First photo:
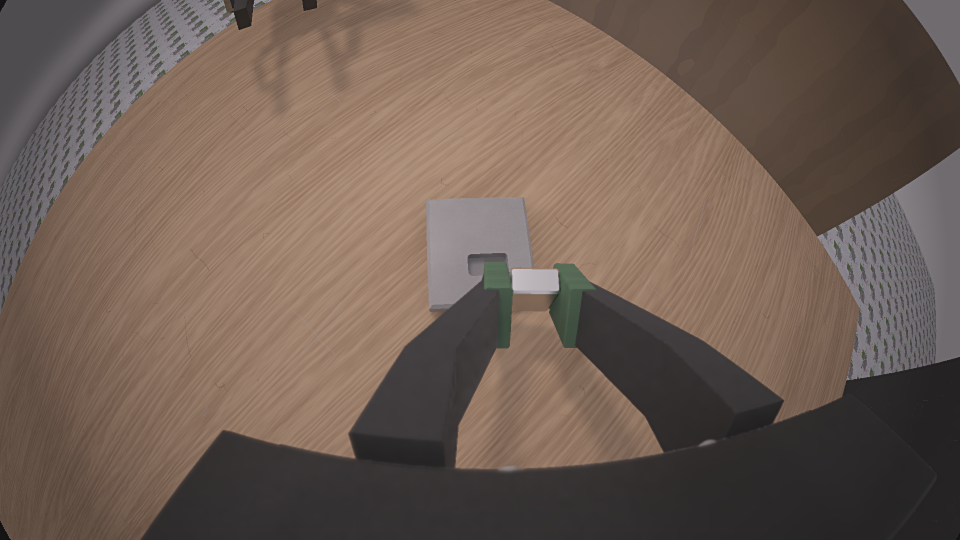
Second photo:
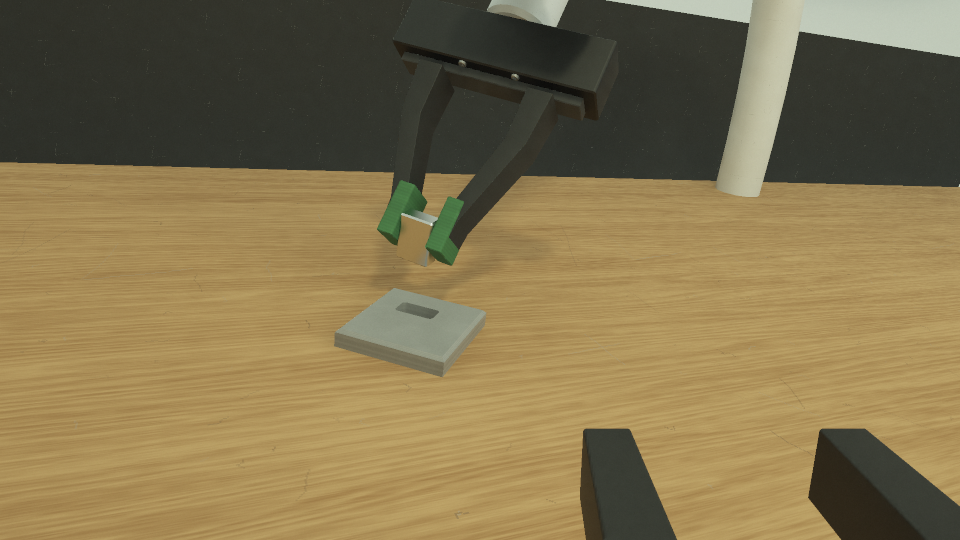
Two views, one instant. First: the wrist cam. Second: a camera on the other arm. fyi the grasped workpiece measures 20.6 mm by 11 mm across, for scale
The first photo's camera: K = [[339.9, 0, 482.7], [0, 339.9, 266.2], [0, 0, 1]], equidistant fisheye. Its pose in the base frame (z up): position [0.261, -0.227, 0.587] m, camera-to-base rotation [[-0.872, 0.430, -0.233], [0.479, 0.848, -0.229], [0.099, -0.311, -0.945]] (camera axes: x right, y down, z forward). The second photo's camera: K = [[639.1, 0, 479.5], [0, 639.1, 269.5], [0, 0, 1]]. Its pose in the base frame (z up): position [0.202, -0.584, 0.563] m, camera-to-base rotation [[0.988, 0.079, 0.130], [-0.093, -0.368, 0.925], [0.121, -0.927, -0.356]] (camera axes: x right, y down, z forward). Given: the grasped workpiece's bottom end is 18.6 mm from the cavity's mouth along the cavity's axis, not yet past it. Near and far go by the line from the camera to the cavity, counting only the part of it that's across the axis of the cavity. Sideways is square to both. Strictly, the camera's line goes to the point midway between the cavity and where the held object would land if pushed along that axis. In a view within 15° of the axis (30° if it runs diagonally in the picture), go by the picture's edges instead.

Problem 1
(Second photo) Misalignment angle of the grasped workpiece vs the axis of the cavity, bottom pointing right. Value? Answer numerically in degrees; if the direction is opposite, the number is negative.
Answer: -2

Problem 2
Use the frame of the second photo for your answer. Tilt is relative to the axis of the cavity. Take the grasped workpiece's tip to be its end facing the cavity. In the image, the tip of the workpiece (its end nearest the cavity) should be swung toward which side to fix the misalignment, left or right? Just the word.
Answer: right

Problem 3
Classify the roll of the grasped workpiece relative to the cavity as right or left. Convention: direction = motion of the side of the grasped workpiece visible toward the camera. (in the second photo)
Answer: Left

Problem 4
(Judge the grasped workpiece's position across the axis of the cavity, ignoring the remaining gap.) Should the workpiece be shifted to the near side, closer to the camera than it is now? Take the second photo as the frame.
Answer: Yes

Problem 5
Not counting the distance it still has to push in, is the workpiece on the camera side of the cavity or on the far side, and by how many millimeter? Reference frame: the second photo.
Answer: On the far side, 28.5 mm.

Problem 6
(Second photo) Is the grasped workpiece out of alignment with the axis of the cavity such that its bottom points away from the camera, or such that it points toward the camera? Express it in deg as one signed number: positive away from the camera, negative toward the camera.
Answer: +7

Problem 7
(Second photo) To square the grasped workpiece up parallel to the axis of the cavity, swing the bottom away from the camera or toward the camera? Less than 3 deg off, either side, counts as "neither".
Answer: Toward
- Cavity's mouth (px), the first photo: [488, 264]
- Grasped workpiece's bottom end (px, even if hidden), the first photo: [526, 300]
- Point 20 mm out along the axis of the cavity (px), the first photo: [492, 250]
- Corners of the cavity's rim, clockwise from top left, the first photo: [467, 254], [507, 252], [509, 274], [468, 276]
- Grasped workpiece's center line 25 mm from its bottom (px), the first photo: [534, 281]
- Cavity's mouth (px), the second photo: [417, 310]
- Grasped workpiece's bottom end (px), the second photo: [415, 259]
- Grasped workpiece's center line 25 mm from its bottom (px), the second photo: [420, 219]
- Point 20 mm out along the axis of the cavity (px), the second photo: [420, 276]
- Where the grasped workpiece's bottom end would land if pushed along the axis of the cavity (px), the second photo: [412, 289]
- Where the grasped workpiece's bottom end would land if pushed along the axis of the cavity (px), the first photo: [518, 308]

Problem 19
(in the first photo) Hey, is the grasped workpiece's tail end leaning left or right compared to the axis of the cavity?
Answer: Left

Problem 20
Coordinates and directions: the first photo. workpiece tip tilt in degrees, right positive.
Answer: 7
